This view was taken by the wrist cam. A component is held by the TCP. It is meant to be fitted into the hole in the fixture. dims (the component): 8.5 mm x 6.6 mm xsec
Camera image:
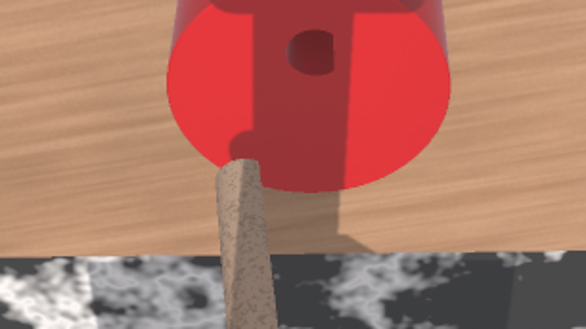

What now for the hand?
Swing the component's back end 7° left and 3° away from the camera, pivoting on its tip. Move the component 10.4 mm right and 4.9 mm toward the camera. Then push it straight in.
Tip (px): (243, 179)
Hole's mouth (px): (315, 53)
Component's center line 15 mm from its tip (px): (250, 247)
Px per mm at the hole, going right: 6.1
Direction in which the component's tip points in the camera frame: [-0.16, -0.64, 0.75]
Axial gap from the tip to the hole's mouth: 25.3 mm
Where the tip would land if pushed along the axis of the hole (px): (250, 72)
